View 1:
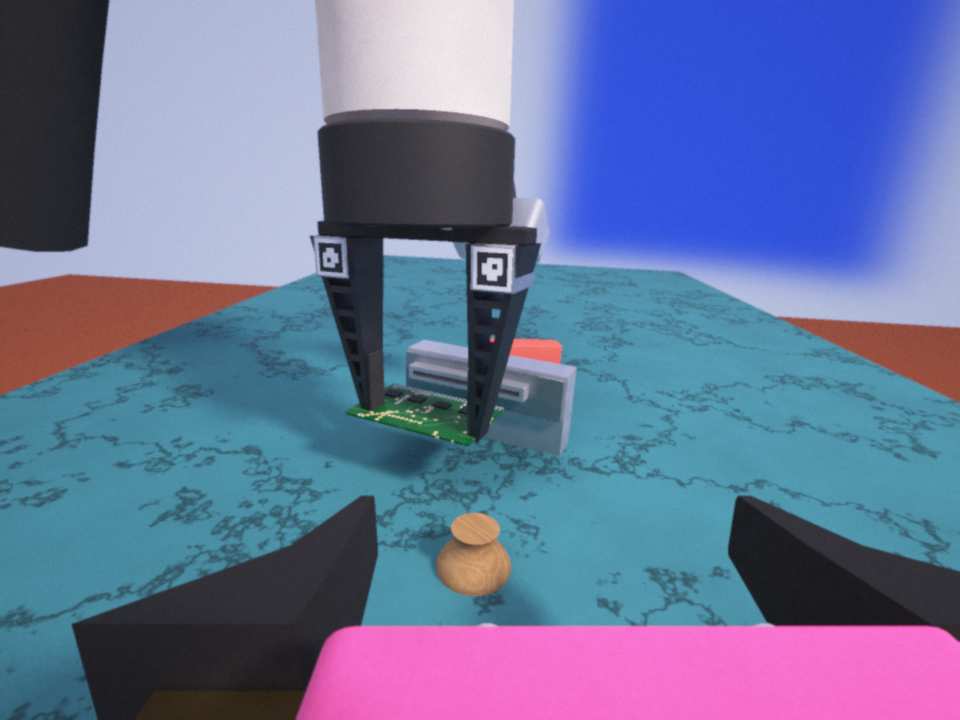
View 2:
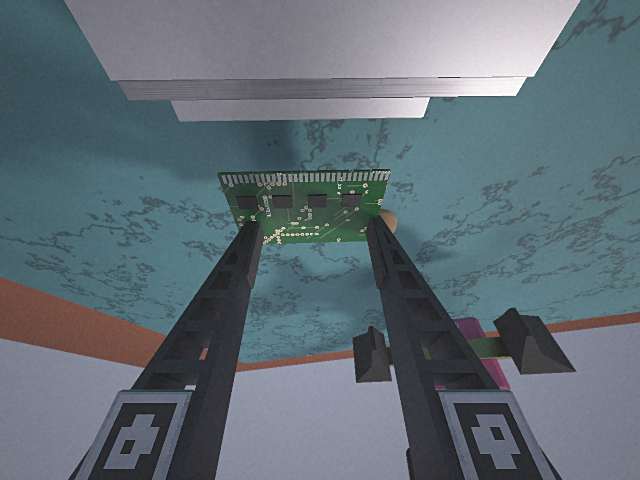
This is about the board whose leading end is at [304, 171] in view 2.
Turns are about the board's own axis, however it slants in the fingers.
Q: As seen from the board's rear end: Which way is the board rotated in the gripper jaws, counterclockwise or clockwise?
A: Clockwise
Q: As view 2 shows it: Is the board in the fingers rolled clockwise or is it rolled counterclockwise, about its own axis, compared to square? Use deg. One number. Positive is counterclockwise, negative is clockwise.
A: 2.0
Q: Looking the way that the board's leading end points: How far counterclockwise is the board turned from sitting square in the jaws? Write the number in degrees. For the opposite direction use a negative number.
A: -2.0
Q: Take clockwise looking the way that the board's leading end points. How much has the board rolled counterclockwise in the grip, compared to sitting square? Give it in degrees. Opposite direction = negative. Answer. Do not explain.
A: -2.0
